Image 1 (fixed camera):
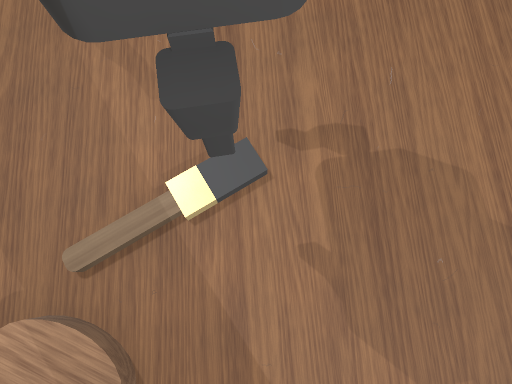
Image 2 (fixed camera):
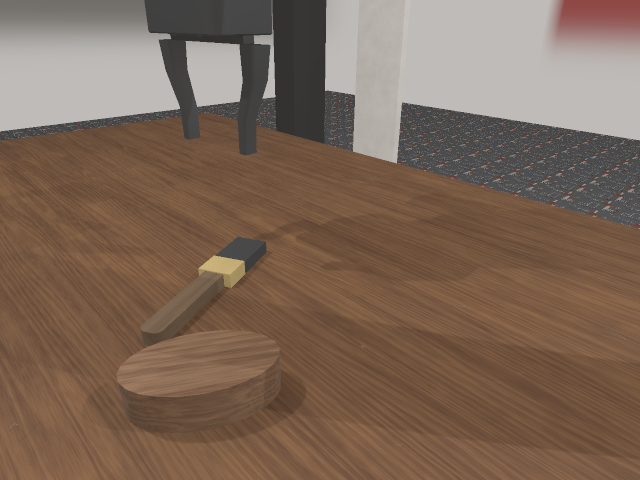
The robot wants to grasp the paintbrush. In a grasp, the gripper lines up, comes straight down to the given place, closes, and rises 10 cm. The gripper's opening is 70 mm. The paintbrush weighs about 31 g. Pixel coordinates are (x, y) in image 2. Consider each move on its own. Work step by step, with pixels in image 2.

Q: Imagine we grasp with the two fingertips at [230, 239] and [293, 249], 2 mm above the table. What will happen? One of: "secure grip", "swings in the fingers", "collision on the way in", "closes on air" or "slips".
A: Way in: clear.
Between the pads: nothing. They close 4 mm to the side of it.
Answer: closes on air

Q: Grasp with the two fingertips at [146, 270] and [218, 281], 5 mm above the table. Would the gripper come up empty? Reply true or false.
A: Way in: a finger hits the paintbrush at [228, 270].
Answer: true

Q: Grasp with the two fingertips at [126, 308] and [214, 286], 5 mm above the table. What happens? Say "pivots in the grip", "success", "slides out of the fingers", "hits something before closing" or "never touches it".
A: Way in: a finger hits the paintbrush at [220, 272].
Answer: hits something before closing

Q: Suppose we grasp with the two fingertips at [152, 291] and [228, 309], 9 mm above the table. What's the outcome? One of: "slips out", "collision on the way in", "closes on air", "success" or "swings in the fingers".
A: Way in: clear.
The fingers overlap it by 3 mm from their tips.
Width at the pads: 17 mm
Once gripped, the pads press on it head-on.
Weight: about 31 g
Center of mass: [214, 278], 40 mm horizontally from the middle of where it's gripped
The pads can hold that.
Answer: success

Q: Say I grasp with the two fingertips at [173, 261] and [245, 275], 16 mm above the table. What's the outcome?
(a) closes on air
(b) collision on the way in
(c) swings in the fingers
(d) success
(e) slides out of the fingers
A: Way in: clear.
Between the pads: nothing. They close 3 mm short of it.
Answer: a
